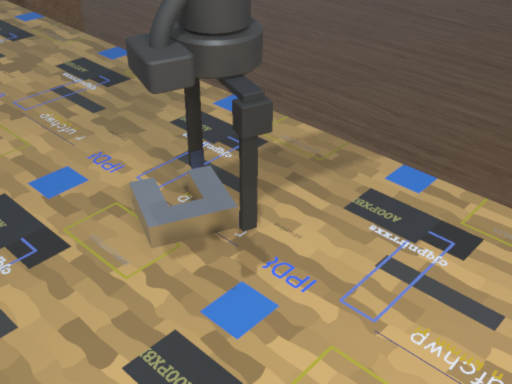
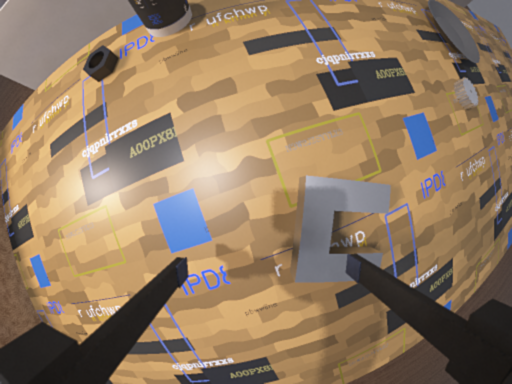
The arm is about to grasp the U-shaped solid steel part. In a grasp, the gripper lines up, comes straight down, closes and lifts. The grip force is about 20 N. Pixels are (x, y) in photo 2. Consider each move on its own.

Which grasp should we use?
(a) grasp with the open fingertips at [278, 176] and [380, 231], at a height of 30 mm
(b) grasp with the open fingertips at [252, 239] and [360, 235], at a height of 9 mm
(b)
